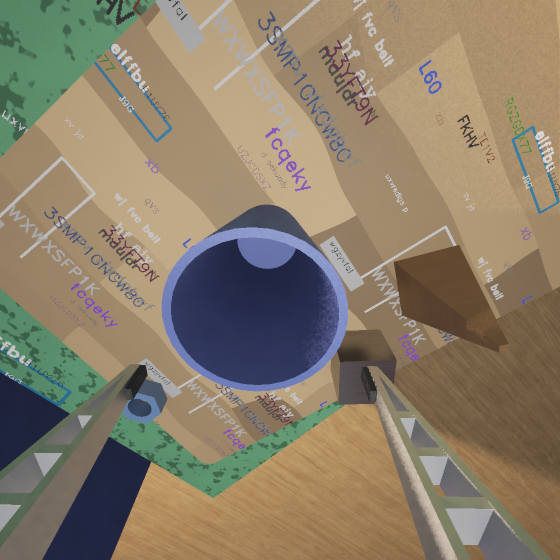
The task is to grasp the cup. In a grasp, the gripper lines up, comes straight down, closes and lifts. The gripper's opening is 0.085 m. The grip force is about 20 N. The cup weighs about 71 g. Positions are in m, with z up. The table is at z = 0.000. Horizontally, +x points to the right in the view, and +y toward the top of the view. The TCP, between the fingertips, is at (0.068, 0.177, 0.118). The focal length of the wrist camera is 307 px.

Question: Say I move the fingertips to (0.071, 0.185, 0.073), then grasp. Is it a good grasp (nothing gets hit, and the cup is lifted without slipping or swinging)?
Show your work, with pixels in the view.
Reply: Open fingertips: (183, 301) and (346, 302)
Their height above the table: 0.073 m
Way in: clear.
The fingers overlap it by 0.041 m from their tips.
Width at the pads: 0.063 m
Once gripped, the pads press on it about 20° from head-on.
Weight: about 71 g
Center of mass: (263, 265), 0.013 m horizontally from the middle of where it's gripped
The pads can hold that.
Answer: Yes.
